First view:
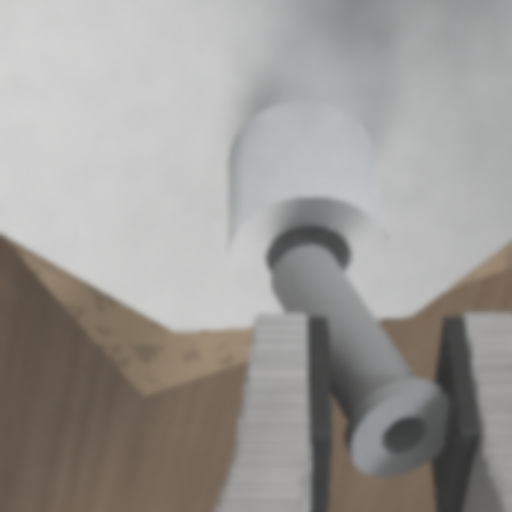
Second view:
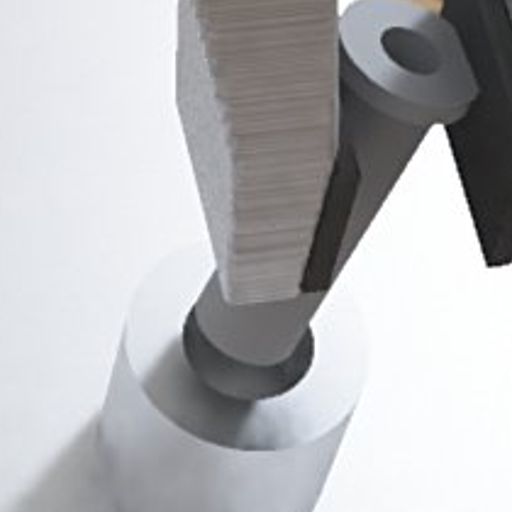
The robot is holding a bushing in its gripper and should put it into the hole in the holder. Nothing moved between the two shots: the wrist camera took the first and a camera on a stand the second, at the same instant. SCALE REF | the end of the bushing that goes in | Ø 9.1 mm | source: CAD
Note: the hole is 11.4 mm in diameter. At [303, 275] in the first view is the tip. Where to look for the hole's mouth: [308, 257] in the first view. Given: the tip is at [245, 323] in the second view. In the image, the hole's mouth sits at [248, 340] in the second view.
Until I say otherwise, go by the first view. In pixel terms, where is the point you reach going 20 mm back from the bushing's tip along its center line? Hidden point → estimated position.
[360, 366]
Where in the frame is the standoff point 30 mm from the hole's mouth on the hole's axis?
[322, 438]
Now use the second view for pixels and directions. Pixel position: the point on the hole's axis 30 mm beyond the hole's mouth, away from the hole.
[312, 146]
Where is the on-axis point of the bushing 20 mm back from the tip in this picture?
[344, 161]
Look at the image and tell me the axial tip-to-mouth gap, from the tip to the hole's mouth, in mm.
3.2
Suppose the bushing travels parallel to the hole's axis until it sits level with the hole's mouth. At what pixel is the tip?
[239, 342]
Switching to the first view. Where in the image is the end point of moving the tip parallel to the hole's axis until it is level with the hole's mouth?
[302, 258]
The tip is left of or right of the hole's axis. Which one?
left
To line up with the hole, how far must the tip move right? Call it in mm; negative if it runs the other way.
0.8
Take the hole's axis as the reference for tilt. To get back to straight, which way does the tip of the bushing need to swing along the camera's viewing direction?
Toward the camera
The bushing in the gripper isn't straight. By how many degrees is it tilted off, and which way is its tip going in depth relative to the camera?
8.7°, tip away from the camera
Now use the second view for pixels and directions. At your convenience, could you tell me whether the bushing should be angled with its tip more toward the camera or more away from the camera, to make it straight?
Away
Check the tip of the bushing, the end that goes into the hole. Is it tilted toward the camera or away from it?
Toward the camera
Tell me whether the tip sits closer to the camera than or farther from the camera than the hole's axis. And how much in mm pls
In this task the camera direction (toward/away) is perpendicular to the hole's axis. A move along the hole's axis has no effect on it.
0.5 mm closer
